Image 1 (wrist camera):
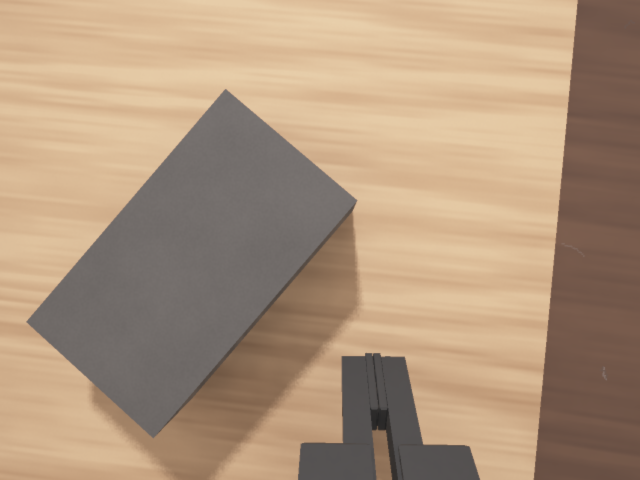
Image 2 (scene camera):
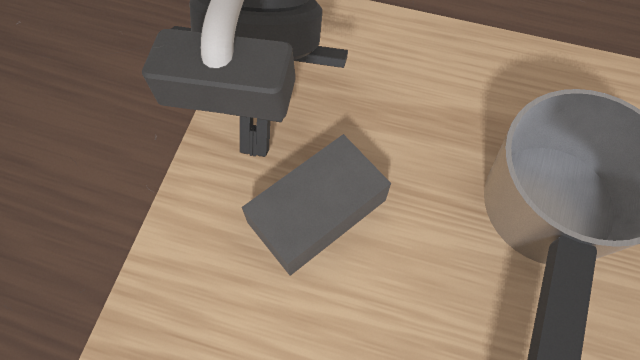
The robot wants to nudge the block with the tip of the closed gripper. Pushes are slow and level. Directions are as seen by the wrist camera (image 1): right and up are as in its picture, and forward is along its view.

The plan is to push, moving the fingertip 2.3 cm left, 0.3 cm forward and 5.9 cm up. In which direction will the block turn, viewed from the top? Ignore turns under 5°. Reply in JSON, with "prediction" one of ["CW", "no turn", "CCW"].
{"prediction": "CCW"}

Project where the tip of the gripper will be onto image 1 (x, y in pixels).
[304, 190]

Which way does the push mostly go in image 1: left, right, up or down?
up

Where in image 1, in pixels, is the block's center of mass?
[207, 260]

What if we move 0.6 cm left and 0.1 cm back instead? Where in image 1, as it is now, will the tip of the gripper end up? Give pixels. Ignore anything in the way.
[354, 364]

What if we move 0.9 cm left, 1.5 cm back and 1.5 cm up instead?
[349, 329]

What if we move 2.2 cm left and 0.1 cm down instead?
[305, 367]
